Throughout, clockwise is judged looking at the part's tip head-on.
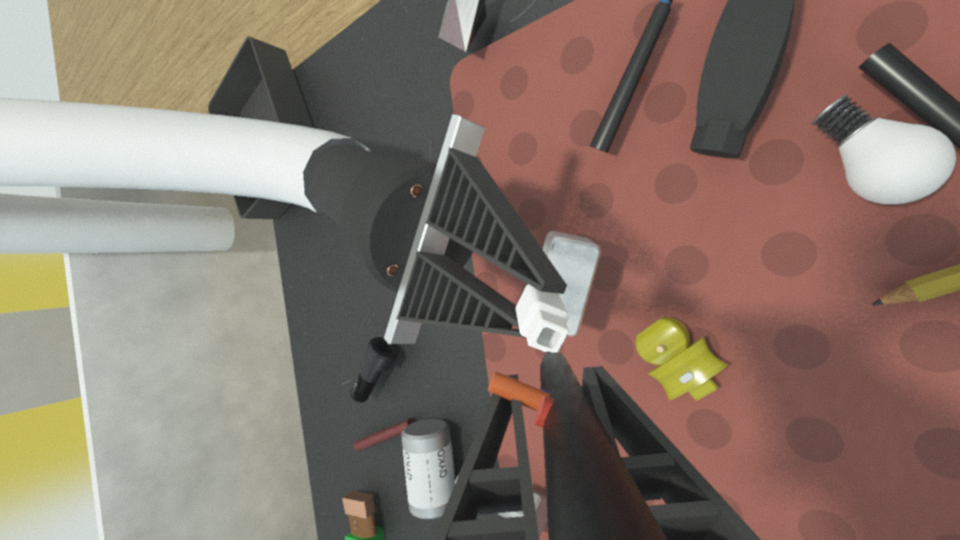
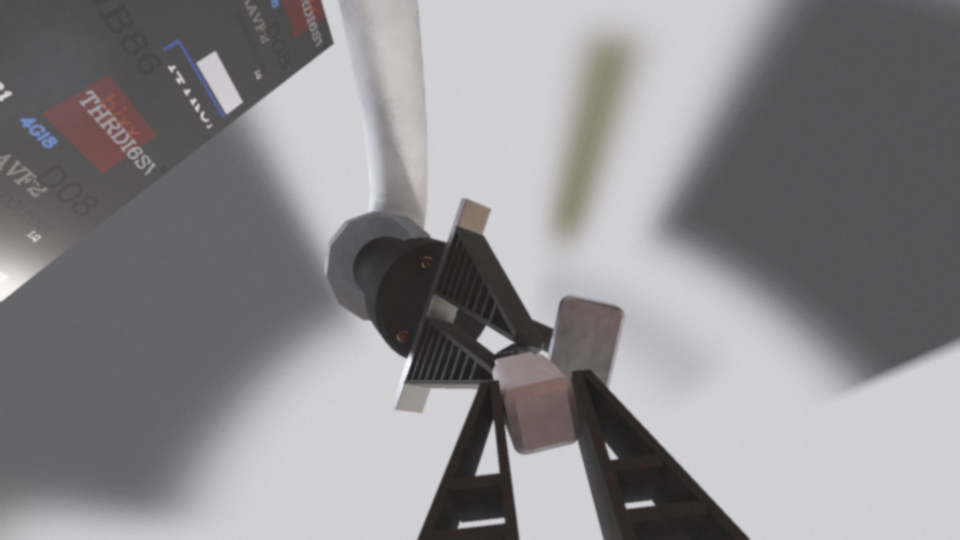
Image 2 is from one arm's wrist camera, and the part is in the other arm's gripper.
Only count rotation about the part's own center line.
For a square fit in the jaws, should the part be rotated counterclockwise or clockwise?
Clockwise
